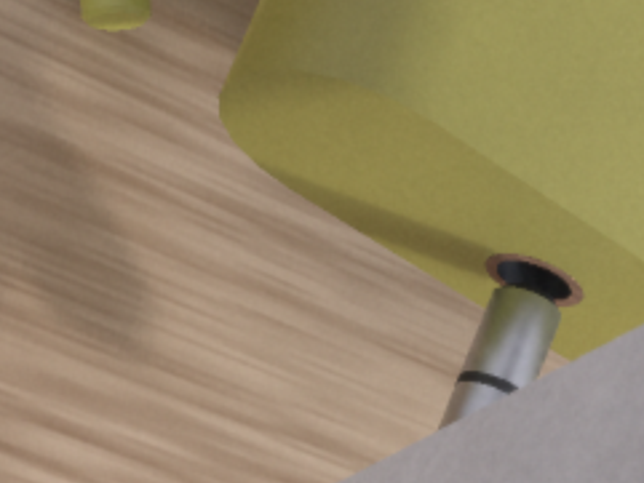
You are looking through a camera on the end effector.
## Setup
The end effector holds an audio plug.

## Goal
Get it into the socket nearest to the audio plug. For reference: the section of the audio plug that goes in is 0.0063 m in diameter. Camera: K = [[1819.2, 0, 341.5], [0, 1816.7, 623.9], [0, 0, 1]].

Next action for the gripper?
It's lined up and straight, so push it straight in.
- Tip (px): (530, 295)
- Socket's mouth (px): (534, 280)
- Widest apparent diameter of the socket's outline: 79 px
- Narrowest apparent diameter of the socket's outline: 31 px
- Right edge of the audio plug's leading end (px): (554, 305)
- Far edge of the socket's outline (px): (528, 294)
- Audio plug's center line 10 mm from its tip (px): (489, 399)
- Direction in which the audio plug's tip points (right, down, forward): [0.37, -0.91, 0.19]
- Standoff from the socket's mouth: 1.4 mm
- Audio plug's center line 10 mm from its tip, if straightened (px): (490, 399)
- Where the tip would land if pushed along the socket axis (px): (536, 281)
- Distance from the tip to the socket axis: 0.2 mm
